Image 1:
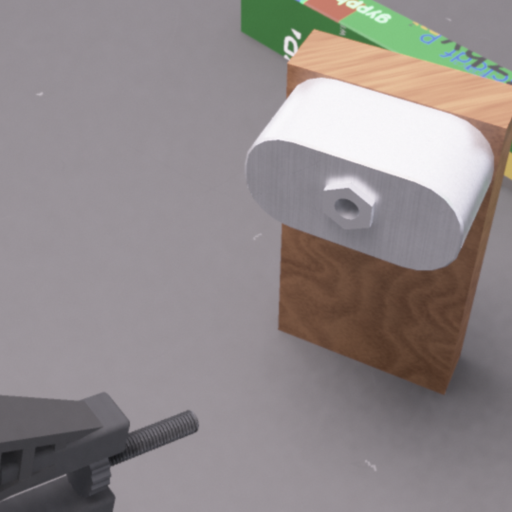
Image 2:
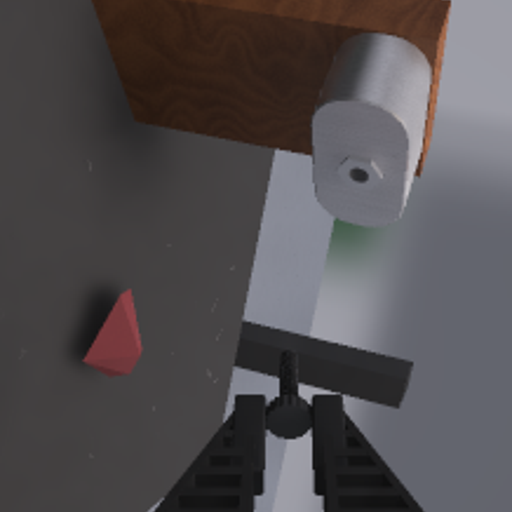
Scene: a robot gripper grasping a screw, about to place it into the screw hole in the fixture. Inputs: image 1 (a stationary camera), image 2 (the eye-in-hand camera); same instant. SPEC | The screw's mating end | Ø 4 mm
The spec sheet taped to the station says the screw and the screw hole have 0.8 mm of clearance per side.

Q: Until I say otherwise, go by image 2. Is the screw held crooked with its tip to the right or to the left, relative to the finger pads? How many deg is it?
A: 0°
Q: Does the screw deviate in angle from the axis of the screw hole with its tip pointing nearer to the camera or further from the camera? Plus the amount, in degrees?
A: Further, 31°
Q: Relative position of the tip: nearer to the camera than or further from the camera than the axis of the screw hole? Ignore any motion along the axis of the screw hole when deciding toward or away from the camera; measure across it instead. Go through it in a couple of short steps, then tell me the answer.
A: Image 2: tip at [288, 356], screw hole at [358, 175]
Image 1: tip at [192, 421], screw hole at [346, 208]
Let g be the gap along the axis, d the offset away from image 2's camera, and s the offset to the right in image 2
s ≈ -1.8 mm
In image 2 it looks 42.2 mm out along the axis: 0.78 g + 0.62 d = 42.2
In image 1 it looks -4.0 mm across the axis (right is positive): 1.0 d - 0.1 s = -4.0
Solving: g = 57.4 mm, d = -4.2 mm
=> Nearer
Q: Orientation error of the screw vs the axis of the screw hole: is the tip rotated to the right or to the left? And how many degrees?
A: Left, 12°
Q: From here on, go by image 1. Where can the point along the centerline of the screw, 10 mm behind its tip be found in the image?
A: [142, 441]
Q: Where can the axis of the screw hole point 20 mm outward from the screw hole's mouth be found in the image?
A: [307, 275]
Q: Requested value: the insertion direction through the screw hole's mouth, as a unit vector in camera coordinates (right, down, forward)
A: [0.43, -0.59, 0.68]
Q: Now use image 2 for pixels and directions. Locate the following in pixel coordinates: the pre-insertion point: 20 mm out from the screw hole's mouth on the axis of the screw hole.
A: [338, 236]
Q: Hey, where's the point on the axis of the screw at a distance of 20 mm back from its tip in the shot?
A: [288, 416]
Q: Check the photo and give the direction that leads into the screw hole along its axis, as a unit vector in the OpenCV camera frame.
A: [0.30, -0.87, 0.40]
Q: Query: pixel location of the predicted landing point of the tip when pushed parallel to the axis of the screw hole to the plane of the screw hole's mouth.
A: [355, 163]
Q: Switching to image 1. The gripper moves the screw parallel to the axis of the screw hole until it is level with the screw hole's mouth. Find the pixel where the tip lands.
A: [326, 205]
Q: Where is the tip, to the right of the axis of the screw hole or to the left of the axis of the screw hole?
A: Left
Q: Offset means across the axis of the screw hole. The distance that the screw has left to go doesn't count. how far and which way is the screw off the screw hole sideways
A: 4.0 mm left
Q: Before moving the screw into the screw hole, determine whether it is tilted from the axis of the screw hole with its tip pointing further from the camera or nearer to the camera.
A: Further
